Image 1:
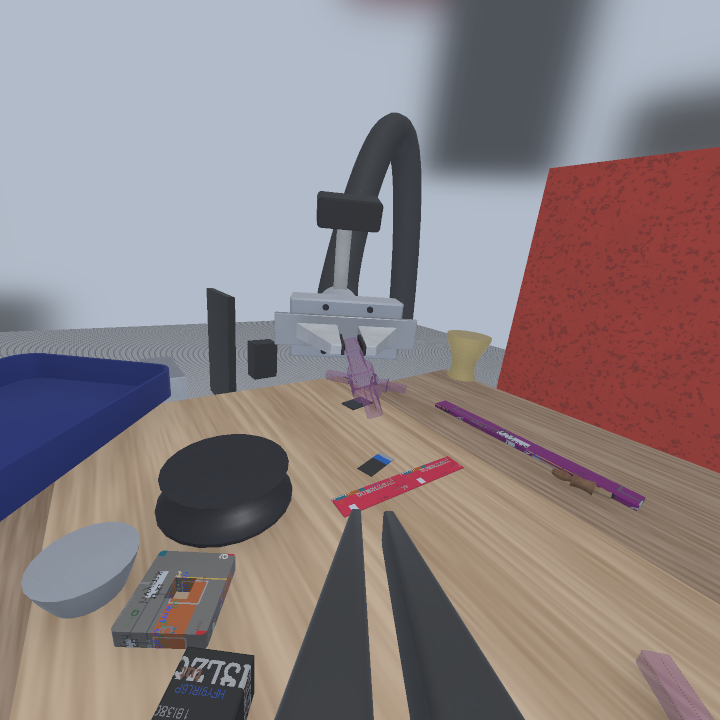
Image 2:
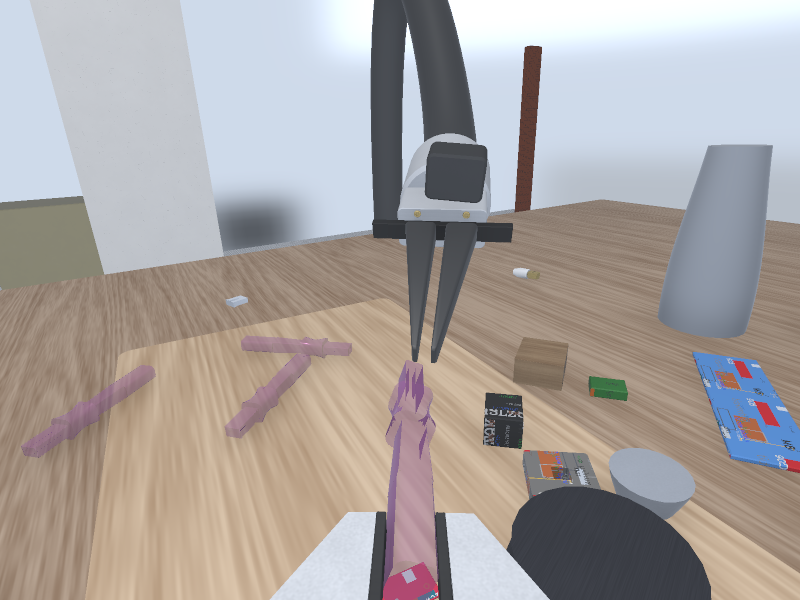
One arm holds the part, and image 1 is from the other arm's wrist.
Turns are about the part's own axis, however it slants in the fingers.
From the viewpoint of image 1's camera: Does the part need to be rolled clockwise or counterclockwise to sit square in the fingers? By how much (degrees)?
clockwise, 19 degrees
